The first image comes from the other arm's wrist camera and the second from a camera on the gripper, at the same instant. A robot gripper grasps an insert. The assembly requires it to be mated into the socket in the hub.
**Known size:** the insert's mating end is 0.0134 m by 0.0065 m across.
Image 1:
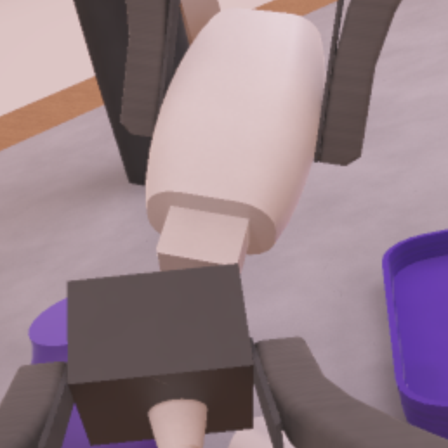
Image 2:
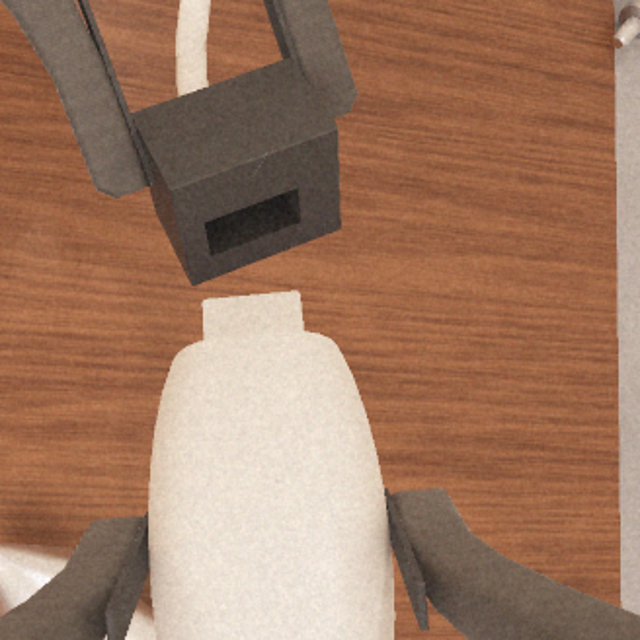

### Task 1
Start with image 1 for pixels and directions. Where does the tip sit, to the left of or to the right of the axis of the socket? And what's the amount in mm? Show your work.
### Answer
Tip at [196, 270], socket at [168, 312]
Gap along the axis ≈ 10.2 mm
Pushed straight in, it lands at [203, 325]
Its miss has a component of 32.8 px to the right
Scale that way ≈ 6.53 px/mm
Offset = 32.8 / 6.53 = 5.0 mm
So: right, 5.0 mm
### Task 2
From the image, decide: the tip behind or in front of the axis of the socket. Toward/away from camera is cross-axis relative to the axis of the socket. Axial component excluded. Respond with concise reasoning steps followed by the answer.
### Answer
Image 1: tip at [196, 270], socket at [168, 312]
Image 2: tip at [252, 307], socket at [253, 222]
Let g be the gap along the axis, d the offset away from image 1's camera, and s the offset to the right in image 1
s ≈ 5.0 mm
In image 1 it looks 6.5 mm out along the axis: 0.87 g - 0.5 d + 0.01 s = 6.5
In image 2 it looks 10.2 mm out along the axis: 0.78 g + 0.61 d - 0.15 s = 10.2
Solving: g = 10.2 mm, d = 4.9 mm
So: behind
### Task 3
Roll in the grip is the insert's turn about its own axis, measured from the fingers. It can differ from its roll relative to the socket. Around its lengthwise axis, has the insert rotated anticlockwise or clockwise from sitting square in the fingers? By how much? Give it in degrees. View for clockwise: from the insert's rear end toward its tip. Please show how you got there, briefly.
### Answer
Across its tip, its midline runs from [159, 263] to [234, 276]
Square in the fingers, that would run from [159, 263] to [234, 276]
So it's rolled about 0°
So: 0°
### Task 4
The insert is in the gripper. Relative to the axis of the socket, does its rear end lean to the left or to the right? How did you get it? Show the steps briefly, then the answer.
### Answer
Tip at [196, 270]
50 mm back along its center line: [258, 60]
If it were straight, that would be at [171, 55]
The difference has a component of 86.0 px to the right
At about 5.13 px/mm, that's 86.0 / 5.13 = 16.8 mm
Its rear end leans asin(16.8 / 50) = 20° that way, so its tip points to the left
So: right
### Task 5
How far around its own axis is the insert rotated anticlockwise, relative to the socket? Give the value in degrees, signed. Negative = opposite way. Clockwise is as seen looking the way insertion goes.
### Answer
0
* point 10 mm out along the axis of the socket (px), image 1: [163, 257]
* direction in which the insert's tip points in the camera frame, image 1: [-0.26, 0.77, -0.58]
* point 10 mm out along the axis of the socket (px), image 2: [282, 272]
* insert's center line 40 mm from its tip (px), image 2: [272, 585]
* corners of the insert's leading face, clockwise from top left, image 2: [204, 299], [297, 290], [299, 316], [209, 324]
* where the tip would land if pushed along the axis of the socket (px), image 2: [225, 256]
